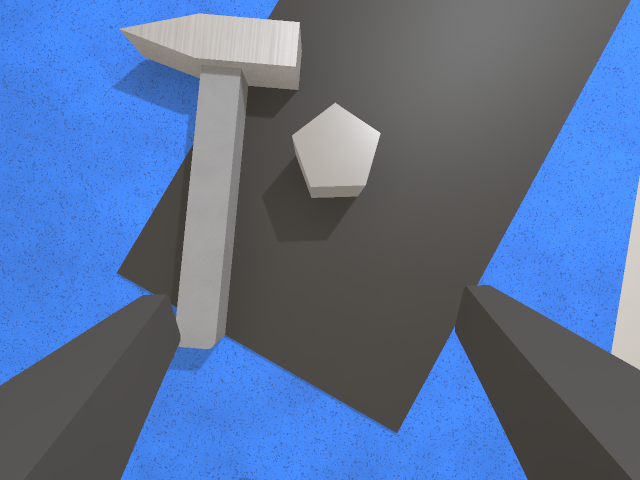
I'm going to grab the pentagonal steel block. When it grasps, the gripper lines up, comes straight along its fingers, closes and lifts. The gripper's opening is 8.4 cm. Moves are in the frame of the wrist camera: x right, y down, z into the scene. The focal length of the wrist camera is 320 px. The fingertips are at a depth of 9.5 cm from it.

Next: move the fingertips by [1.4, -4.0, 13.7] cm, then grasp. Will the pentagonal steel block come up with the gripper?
No.

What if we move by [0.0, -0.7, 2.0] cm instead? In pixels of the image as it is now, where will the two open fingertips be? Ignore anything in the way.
[200, 283] and [435, 277]

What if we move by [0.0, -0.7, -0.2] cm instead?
[172, 295] and [461, 286]

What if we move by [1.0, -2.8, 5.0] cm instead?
[248, 227] and [434, 222]

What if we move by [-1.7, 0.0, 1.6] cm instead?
[145, 305] and [388, 298]

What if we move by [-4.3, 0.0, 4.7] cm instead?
[126, 291] and [317, 285]

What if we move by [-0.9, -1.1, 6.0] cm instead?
[212, 264] and [386, 260]

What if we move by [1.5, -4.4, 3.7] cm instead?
[251, 186] and [456, 181]

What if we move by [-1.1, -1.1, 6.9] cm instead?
[214, 262] and [378, 257]
